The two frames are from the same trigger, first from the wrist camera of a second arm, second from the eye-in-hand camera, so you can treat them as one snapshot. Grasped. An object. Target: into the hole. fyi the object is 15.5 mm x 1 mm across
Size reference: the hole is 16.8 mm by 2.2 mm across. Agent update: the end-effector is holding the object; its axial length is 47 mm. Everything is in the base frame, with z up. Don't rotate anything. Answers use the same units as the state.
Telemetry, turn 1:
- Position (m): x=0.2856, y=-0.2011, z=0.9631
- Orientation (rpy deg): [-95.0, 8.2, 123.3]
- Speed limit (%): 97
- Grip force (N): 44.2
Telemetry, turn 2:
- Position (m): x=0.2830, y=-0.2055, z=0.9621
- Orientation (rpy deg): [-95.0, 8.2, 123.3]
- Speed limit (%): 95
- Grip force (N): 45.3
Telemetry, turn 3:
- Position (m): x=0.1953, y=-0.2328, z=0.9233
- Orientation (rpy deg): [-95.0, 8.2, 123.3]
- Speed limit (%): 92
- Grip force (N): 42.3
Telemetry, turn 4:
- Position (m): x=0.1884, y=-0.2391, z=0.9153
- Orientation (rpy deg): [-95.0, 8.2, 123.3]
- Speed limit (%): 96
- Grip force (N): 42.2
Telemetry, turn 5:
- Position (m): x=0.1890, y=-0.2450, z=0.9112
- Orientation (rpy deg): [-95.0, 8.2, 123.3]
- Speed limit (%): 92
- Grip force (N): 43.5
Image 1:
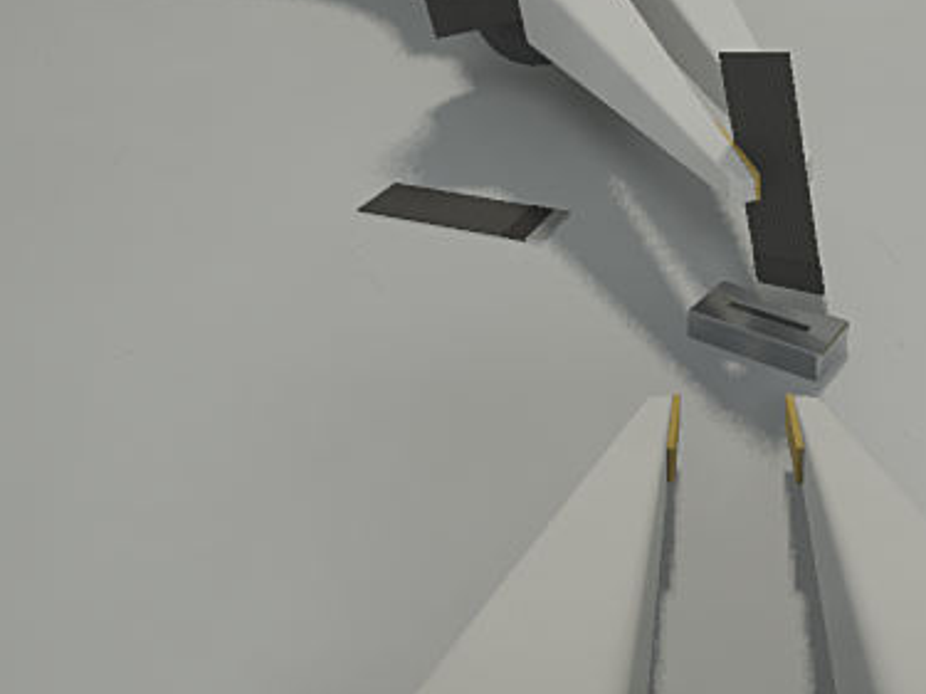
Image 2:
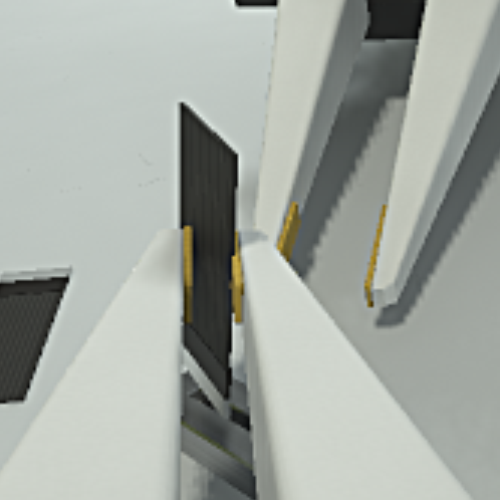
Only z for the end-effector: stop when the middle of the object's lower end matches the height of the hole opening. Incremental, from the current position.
x=0.0000, y=0.0000, z=-0.0029
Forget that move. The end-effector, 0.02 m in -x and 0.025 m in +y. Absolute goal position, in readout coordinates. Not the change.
x=0.1690, y=-0.2200, z=0.9112
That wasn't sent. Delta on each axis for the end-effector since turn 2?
x=-0.0940, y=-0.0395, z=-0.0509
